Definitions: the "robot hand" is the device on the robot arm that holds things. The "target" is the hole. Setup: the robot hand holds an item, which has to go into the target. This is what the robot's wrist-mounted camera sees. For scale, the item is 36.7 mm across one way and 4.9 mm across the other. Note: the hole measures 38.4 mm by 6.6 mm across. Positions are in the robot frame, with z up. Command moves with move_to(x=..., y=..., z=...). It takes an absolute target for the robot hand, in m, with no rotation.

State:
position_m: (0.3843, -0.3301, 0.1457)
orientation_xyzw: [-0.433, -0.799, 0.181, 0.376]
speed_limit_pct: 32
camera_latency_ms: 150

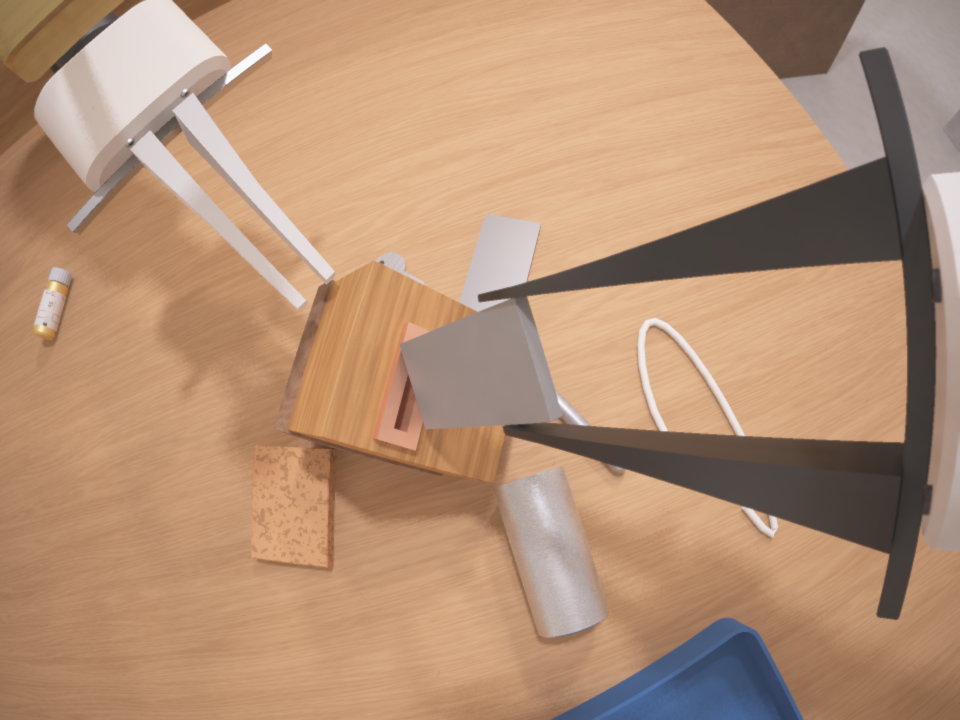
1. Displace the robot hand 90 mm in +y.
move_to(x=0.3843, y=-0.2401, z=0.1457)
